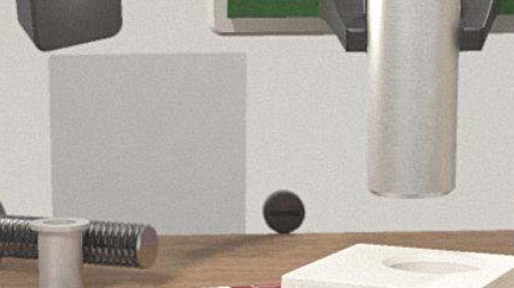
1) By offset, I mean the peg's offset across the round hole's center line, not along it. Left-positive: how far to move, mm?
-9 mm
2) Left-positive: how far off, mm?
9 mm
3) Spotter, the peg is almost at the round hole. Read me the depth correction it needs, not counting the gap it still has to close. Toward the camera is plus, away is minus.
+16 mm
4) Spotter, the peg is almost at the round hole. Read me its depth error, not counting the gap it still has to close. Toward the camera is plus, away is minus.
-16 mm
